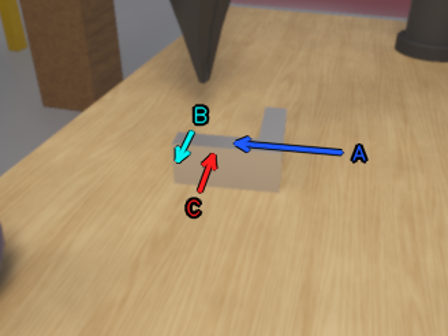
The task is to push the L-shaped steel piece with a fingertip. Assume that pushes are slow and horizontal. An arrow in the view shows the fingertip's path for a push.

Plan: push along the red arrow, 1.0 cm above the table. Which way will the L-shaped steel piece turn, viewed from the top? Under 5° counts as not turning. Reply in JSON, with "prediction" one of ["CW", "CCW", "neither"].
{"prediction": "CW"}

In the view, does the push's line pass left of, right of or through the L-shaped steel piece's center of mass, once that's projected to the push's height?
Left of it

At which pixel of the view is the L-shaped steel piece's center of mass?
[247, 153]

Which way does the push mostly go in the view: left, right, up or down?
up

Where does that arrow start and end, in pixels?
From [200, 190] to [212, 156]
